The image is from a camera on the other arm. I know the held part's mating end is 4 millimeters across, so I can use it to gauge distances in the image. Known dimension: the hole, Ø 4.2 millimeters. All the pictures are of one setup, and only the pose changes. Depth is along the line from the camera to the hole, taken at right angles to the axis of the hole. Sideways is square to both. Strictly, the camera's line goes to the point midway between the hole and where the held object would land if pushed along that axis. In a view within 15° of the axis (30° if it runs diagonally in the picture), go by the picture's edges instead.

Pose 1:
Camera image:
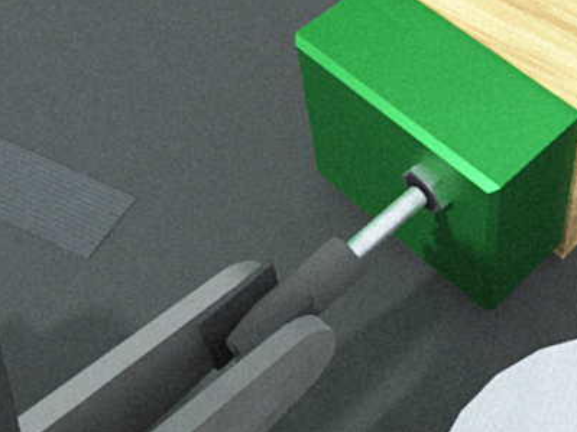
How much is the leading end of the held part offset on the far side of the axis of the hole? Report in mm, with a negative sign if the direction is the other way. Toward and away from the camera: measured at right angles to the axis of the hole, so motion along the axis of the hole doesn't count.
0.0
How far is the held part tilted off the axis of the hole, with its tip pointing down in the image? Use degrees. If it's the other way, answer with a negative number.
0
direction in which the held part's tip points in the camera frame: [0.68, -0.58, 0.44]

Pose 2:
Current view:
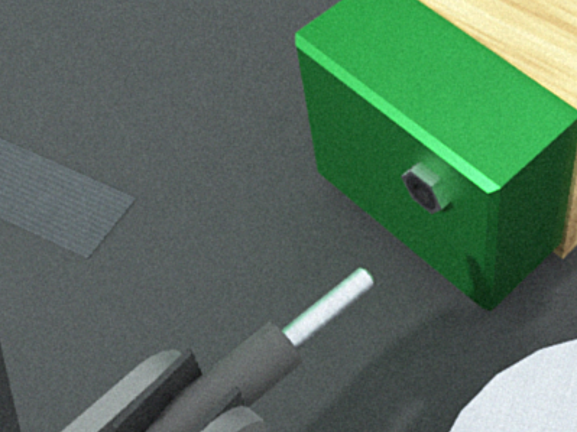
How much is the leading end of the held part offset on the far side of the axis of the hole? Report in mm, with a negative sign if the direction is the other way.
-4.2
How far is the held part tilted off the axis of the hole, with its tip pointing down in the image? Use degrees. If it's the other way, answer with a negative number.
2
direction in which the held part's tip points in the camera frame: [0.72, -0.55, 0.43]

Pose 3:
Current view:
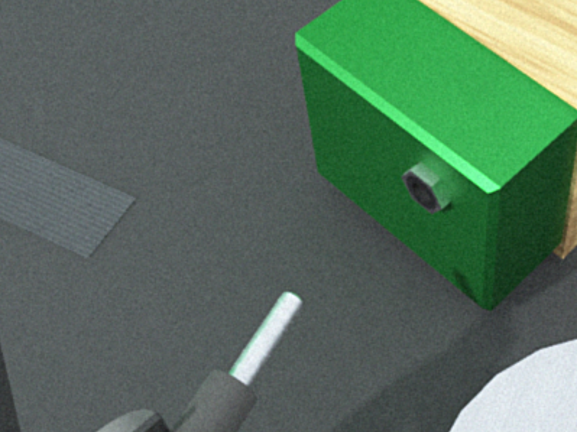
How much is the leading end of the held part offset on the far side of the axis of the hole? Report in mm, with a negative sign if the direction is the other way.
-1.2
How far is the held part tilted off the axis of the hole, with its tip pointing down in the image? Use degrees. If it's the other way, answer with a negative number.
-15
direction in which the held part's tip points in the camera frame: [0.43, -0.69, 0.58]
